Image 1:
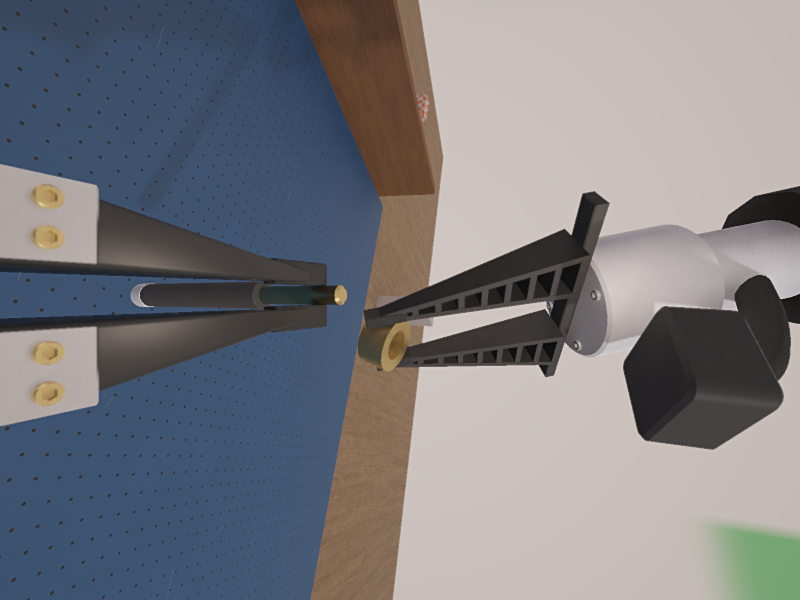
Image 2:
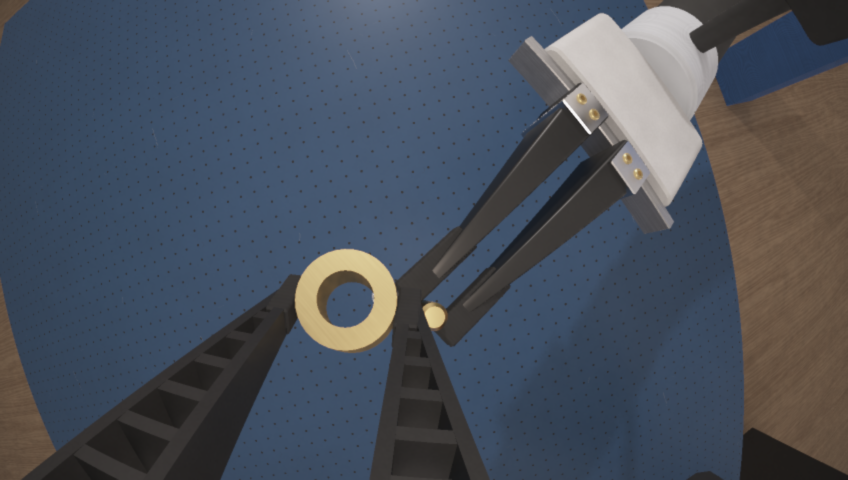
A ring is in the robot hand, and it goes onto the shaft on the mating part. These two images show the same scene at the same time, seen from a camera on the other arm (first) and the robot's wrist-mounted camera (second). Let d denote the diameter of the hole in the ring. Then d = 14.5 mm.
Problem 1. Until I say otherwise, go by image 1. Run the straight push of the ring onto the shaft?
Not yet. Swing the ring's tail end 16 degrees up in the image, pivoting on its leading end. Move the ring 18.5 mm up in the image and 17.5 mm towards the camera. Then slide it straight on.
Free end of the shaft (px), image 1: x=342, y=295
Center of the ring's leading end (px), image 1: x=373, y=335
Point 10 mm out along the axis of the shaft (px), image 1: x=362, y=295
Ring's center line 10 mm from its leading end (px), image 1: x=390, y=342
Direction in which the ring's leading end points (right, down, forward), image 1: [-0.85, -0.28, 0.44]
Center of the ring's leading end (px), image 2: x=351, y=307
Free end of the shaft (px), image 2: x=434, y=317
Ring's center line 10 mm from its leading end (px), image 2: x=346, y=300
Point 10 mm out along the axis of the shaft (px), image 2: x=443, y=320
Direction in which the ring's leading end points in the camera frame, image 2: [-0.05, 0.33, 0.94]
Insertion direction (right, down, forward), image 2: [-0.21, 0.10, 0.97]
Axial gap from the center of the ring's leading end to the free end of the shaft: 6.6 mm
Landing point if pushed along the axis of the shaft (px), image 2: x=351, y=305
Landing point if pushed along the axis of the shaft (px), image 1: x=361, y=335

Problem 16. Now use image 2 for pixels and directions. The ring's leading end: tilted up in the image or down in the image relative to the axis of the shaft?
Down

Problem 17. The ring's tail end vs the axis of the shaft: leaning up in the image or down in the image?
Up
